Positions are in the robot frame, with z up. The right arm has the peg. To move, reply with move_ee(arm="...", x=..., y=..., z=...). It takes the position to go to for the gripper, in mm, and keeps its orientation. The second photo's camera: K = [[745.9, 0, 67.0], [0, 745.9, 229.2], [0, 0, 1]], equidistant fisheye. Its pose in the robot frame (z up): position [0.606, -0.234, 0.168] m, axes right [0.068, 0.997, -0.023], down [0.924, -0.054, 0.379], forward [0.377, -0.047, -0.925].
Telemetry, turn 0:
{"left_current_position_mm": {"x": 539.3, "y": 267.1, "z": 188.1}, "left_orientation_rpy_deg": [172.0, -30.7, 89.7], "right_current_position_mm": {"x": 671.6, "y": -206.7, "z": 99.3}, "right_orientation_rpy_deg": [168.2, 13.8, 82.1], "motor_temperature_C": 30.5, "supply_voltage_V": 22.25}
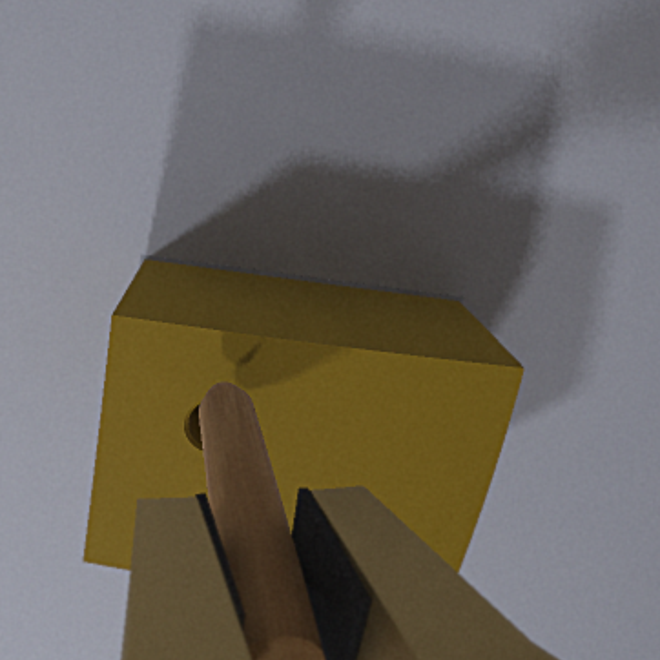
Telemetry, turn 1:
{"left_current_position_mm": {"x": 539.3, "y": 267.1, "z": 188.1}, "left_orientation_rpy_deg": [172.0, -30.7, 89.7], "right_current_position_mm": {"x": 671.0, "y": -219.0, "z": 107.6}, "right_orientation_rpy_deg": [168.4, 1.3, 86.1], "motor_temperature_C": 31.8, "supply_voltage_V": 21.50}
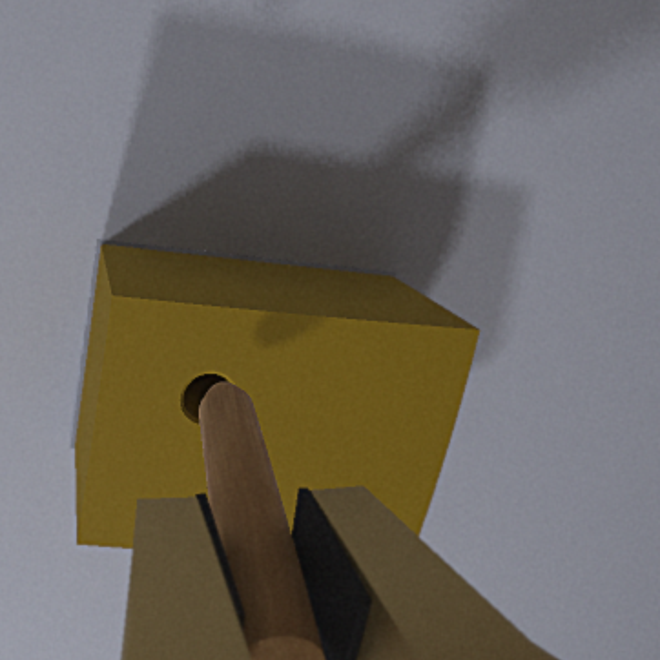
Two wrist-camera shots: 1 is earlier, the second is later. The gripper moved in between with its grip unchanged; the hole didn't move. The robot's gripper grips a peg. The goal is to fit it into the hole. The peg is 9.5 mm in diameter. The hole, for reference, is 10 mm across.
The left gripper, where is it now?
{"x": 539.3, "y": 267.1, "z": 188.1}
